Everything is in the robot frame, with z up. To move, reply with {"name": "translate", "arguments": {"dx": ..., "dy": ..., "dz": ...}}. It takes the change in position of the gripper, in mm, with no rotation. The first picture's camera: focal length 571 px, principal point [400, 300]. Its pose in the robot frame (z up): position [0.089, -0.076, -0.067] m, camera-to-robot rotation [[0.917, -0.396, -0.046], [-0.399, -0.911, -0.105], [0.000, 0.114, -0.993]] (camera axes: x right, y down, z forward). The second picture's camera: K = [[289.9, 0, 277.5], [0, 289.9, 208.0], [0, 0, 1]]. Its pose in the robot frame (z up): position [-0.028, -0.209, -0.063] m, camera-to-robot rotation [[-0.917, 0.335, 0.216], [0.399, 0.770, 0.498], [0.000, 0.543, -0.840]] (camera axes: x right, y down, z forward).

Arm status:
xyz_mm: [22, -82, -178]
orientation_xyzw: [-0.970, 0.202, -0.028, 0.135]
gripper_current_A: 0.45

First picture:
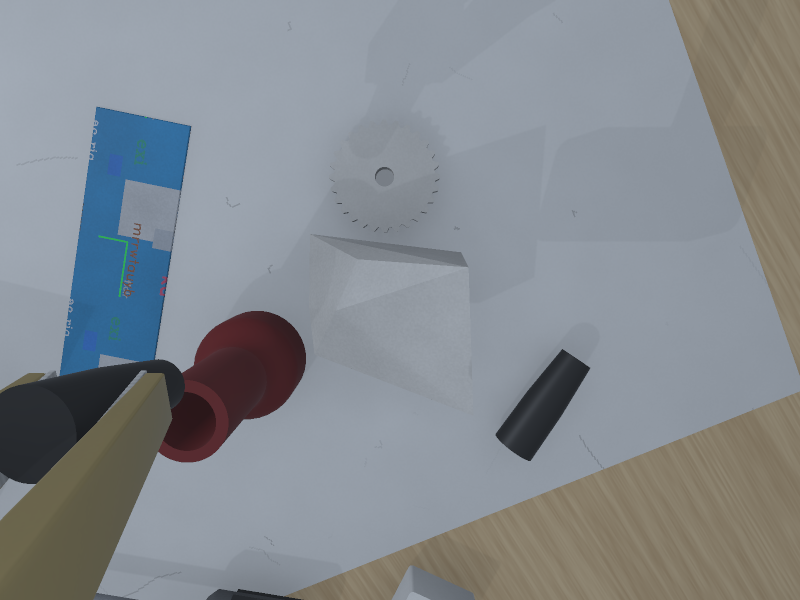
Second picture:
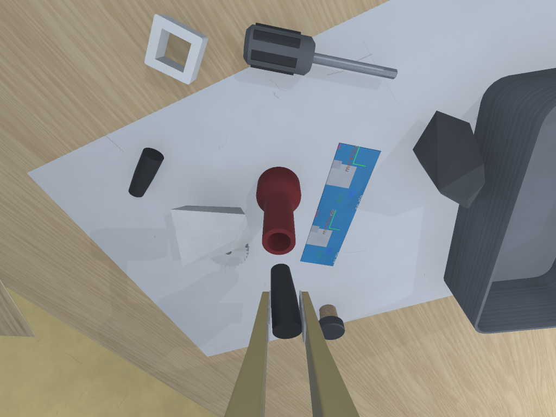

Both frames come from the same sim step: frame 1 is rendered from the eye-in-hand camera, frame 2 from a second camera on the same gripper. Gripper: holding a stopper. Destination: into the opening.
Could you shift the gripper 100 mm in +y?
{"name": "translate", "arguments": {"dx": 0, "dy": 100, "dz": 0}}
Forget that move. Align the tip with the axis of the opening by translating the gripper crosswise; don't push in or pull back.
{"name": "translate", "arguments": {"dx": -4, "dy": -12, "dz": 0}}
